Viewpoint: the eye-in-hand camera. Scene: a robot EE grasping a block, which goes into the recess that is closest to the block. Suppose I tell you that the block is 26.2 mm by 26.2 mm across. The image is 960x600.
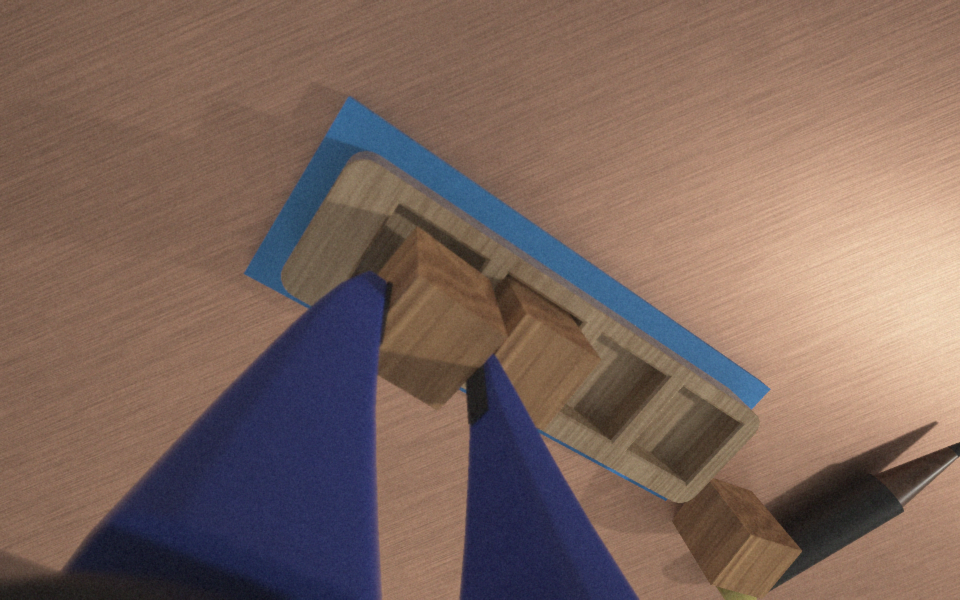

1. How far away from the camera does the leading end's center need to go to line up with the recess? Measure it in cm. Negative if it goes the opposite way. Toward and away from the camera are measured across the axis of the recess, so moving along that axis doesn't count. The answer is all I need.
-0.3
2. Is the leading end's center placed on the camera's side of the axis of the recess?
No
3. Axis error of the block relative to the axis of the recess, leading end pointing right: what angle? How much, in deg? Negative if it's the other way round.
1
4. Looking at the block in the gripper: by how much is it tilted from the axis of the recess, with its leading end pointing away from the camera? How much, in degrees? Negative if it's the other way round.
-4
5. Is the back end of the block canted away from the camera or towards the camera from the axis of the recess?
Away
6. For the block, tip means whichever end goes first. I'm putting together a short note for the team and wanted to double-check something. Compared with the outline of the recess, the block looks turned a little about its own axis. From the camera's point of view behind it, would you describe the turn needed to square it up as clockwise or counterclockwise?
Counterclockwise
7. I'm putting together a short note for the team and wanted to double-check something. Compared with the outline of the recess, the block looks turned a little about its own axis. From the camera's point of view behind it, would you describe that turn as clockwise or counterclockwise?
Clockwise
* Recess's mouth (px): (415, 275)
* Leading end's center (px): (425, 287)
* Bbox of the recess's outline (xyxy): [342, 203, 487, 339]
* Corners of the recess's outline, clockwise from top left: (398, 203), (487, 260), (430, 339), (342, 290)
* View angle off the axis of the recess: 20°
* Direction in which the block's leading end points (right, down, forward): [-0.11, -0.44, 0.89]
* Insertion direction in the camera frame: [-0.13, -0.38, 0.92]
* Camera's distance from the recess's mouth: 15.7 cm
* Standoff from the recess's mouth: 0.1 cm
